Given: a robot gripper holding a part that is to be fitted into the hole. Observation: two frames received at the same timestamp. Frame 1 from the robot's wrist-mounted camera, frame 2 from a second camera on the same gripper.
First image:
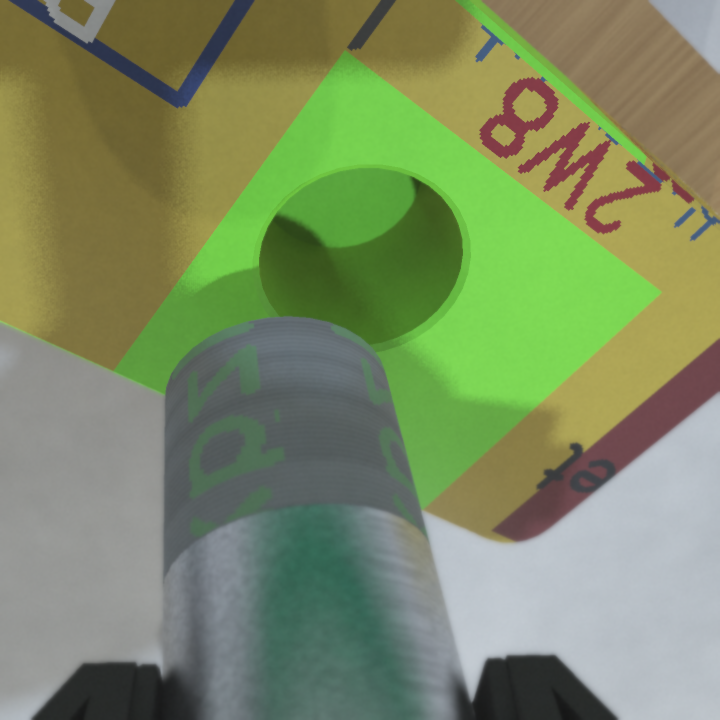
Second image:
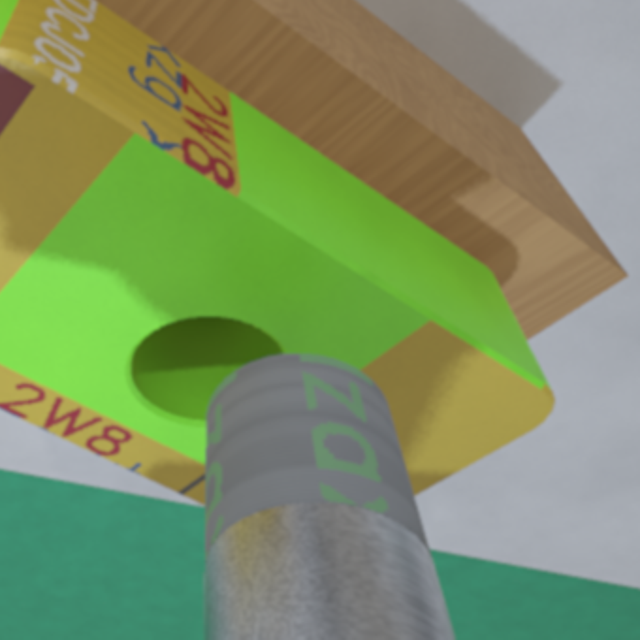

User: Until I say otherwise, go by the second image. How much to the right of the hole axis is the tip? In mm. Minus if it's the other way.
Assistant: 12.8

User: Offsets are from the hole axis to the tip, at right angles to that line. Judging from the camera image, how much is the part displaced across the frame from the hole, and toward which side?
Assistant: 12.8 mm toward the right

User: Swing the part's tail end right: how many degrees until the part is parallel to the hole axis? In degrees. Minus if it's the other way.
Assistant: 1

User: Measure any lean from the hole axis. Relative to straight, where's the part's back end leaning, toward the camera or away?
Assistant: It's leaning toward the camera.

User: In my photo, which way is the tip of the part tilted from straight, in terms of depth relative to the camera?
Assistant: Away from the camera

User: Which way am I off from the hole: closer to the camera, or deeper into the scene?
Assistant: Closer to the camera.
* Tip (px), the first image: [278, 396]
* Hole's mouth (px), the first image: [363, 267]
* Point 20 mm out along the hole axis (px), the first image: [387, 363]
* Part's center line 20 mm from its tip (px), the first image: [296, 543]
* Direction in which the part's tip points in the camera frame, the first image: [-0.16, -0.70, 0.69]
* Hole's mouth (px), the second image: [208, 375]
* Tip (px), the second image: [296, 421]
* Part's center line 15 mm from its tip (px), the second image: [308, 509]
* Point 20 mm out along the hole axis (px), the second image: [212, 482]
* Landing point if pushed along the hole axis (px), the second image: [284, 344]
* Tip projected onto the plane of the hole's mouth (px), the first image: [272, 324]
